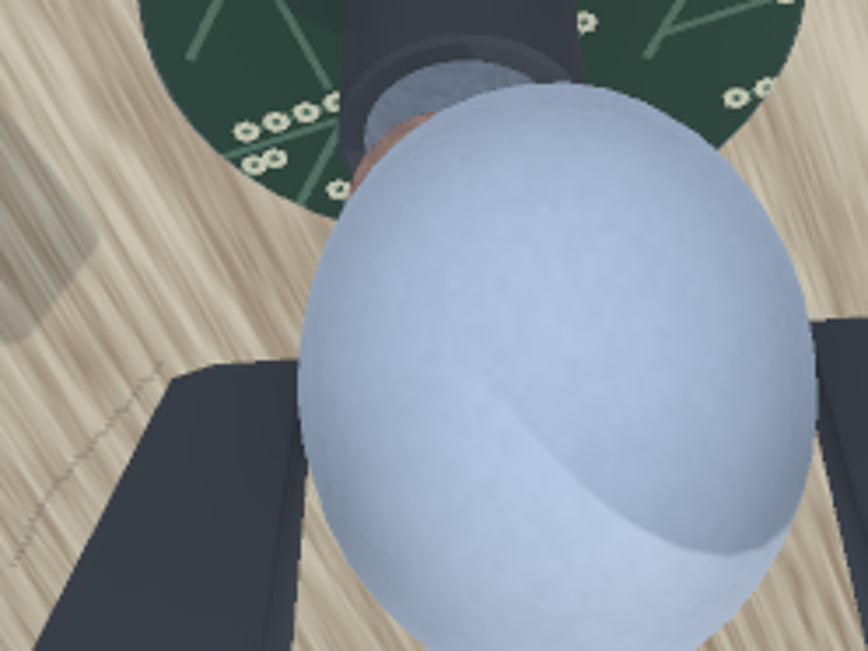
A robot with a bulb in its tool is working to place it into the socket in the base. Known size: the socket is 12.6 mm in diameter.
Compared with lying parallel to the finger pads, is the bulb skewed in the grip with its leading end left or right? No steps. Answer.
left

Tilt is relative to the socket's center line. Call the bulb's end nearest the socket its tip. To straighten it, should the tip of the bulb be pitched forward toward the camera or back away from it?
The tip should be pitched forward toward the camera.

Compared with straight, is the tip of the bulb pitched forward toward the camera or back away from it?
The tip is pitched back away from the camera.

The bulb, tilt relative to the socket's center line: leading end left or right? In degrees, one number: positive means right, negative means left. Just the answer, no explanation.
-12

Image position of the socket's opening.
(463,137)

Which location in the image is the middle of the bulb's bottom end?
(438,213)

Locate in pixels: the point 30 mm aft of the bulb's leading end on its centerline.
(581,393)

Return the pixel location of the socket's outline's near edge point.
(462,61)

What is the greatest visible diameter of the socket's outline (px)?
198 px

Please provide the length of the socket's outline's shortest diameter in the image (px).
148 px

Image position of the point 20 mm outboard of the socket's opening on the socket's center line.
(471,448)

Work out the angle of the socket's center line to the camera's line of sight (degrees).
47 degrees

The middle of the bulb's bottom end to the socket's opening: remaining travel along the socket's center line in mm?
5.5 mm

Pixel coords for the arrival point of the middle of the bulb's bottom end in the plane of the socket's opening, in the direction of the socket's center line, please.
(438,138)

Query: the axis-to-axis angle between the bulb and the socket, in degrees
37 degrees

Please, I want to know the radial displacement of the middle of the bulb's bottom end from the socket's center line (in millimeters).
1.6 mm
